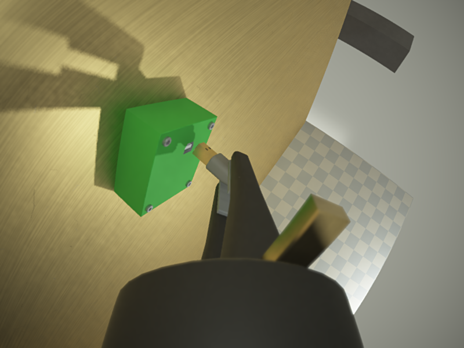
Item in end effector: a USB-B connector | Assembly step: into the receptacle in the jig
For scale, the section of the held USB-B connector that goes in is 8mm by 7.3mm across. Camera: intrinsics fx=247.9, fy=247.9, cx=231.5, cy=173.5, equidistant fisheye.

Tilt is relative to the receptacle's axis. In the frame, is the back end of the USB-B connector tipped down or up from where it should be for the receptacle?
down
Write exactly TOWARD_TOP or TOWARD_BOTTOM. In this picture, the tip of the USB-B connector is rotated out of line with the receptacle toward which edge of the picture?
TOWARD_TOP
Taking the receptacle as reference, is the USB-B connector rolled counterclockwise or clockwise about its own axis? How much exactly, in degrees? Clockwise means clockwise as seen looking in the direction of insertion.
Unclear from this view: probably between 13° clockwise and 22° counterclockwise. I'd look again from closer, or from another side.
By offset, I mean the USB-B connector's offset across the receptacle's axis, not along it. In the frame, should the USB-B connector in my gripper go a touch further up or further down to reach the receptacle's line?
down
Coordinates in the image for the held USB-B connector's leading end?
(198, 147)
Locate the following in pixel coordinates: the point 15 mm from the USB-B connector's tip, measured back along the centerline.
(216, 163)
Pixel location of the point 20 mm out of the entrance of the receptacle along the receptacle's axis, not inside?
(214, 165)
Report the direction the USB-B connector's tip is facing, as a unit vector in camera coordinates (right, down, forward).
[-0.75, -0.65, 0.15]
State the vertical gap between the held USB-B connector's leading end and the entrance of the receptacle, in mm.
5.0
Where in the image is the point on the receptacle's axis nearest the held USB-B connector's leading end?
(195, 152)
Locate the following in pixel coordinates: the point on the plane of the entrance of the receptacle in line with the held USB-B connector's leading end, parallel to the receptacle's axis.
(192, 142)
